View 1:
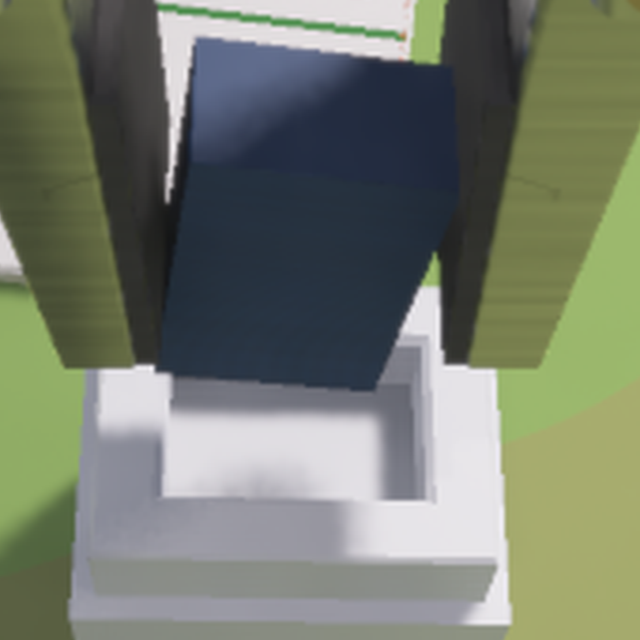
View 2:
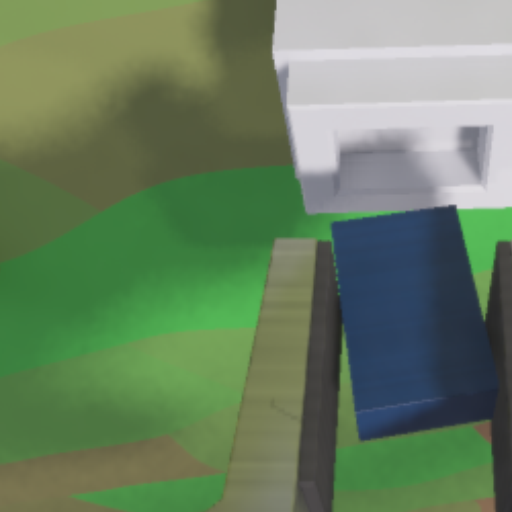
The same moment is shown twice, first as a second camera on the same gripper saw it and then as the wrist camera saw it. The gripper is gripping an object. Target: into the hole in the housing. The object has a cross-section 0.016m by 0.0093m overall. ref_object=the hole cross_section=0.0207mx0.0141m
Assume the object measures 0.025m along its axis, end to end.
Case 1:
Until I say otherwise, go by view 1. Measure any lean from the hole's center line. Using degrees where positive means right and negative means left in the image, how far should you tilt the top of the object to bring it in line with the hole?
-7°

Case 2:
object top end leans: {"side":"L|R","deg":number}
{"side":"R","deg":7}

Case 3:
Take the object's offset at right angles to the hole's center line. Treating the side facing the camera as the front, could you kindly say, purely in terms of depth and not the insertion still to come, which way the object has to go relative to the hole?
Toward the front

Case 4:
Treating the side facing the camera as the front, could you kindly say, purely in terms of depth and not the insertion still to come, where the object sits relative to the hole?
Behind it

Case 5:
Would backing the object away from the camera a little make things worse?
Yes

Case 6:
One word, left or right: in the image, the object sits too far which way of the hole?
left

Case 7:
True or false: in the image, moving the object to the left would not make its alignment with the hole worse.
False

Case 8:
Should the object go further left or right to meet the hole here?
right
